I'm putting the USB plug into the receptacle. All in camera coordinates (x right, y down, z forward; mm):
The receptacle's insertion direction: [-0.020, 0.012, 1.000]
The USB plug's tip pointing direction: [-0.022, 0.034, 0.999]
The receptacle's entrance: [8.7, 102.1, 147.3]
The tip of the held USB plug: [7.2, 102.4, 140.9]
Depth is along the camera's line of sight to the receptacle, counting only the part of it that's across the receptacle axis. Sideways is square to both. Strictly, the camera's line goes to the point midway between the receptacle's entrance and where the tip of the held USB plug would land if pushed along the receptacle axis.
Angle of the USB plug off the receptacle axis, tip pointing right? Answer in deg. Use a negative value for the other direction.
0

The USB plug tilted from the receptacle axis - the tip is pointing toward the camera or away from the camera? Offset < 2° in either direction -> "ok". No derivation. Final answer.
ok

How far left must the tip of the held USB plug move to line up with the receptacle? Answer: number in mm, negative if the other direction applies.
-1.7
